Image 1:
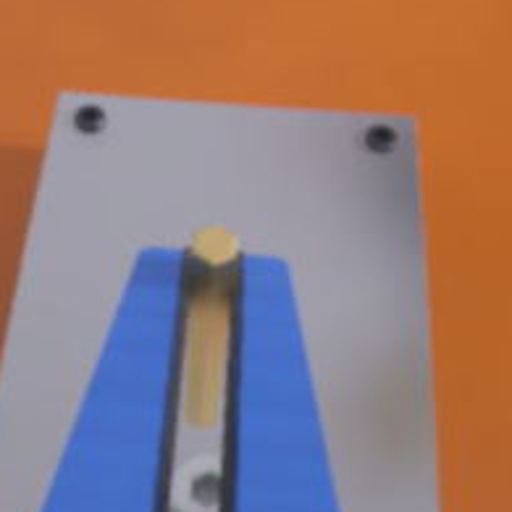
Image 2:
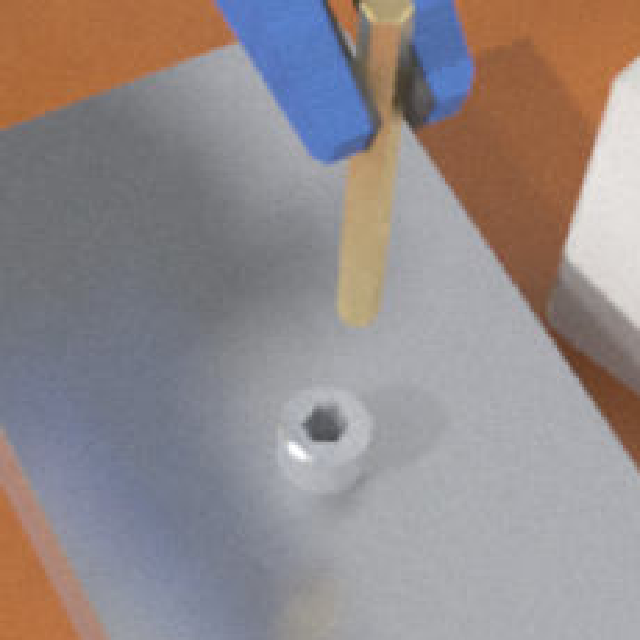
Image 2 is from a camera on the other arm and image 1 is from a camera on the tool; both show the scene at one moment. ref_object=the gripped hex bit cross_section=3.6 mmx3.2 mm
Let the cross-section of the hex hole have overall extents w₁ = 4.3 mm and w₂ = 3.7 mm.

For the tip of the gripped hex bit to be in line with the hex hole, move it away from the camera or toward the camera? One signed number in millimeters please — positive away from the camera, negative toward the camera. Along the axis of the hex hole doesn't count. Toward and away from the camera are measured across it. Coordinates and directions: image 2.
0.8

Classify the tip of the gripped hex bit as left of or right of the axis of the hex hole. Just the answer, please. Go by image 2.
Right

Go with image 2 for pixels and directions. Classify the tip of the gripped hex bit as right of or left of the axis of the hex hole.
Right

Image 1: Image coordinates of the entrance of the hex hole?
(208, 488)

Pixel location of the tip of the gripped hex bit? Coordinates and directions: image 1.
(201, 414)

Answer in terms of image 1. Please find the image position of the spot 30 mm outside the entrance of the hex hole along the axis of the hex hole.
(212, 372)

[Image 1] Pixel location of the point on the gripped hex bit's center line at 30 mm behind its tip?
(213, 253)

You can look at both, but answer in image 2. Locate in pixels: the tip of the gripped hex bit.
(358, 312)

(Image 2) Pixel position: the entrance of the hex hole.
(325, 422)

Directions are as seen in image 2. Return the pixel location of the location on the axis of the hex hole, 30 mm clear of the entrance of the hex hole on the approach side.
(351, 192)

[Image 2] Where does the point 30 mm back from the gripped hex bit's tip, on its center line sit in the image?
(385, 20)

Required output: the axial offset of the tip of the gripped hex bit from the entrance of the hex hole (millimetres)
17.2 mm

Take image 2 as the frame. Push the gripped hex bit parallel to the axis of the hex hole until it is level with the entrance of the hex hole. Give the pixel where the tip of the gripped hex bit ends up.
(343, 431)

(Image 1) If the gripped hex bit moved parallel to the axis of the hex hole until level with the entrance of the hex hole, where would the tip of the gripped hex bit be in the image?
(200, 475)
